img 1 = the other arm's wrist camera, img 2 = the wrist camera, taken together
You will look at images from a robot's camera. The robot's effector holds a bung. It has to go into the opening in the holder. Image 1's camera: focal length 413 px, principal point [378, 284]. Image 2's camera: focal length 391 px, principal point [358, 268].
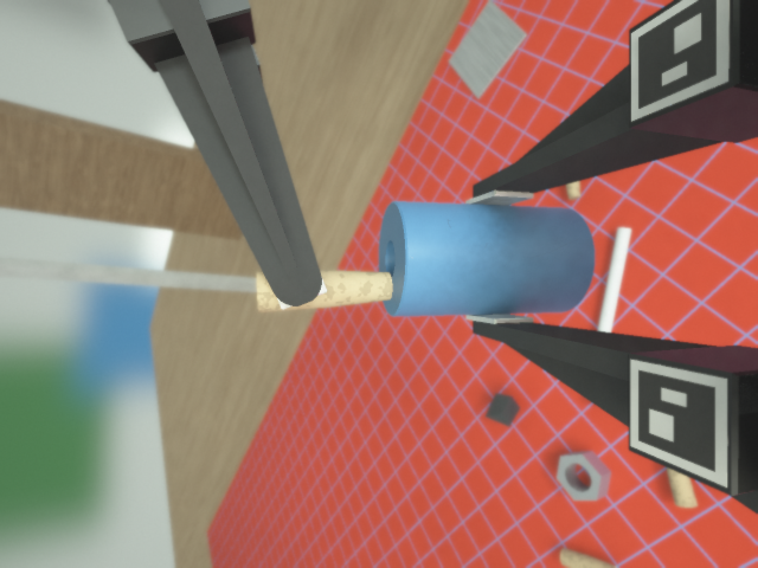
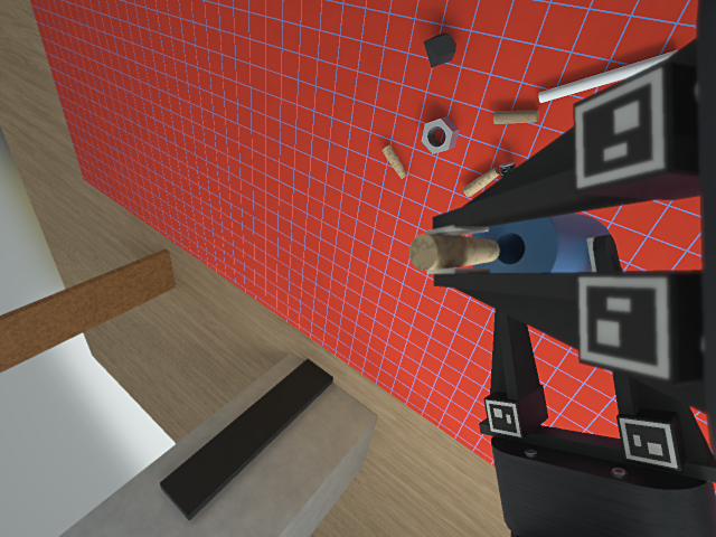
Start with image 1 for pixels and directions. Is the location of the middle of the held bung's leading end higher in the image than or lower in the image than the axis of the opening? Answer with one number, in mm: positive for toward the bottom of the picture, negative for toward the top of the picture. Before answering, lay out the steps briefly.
Tip at [388, 286], opening at [390, 259]
Gap along the axis ≈ 0.4 mm
Pushed straight in, it lands at [389, 286]
Its miss has a component of 26.3 px toward the bottom of the picture
Scale that way ≈ 3.15 px/mm
Offset = 26.3 / 3.15 = 8.3 mm
So: 8.3
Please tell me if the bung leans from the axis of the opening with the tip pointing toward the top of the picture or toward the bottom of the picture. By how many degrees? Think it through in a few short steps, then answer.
Tip at [388, 286]
30 mm back along its center line: [292, 290]
If it were straight, that would be at [292, 286]
The difference has a component of 3.3 px toward the bottom of the picture
At about 3.31 px/mm, that's 3.3 / 3.31 = 1.0 mm
Its back end leans asin(1.0 / 30) = 2° that way, so its tip points toward the top of the picture
So: Up, 2°
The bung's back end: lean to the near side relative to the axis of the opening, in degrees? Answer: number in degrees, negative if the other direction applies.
2
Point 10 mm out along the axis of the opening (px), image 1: [358, 259]
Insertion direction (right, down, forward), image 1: [0.98, -0.01, 0.21]
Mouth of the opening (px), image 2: [509, 248]
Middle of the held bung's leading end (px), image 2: [489, 250]
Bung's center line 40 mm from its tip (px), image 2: [422, 252]
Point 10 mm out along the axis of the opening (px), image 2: [496, 247]
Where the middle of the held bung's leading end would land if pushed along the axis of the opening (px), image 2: [489, 250]
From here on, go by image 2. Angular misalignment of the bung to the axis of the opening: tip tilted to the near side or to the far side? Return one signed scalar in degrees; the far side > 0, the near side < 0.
-1
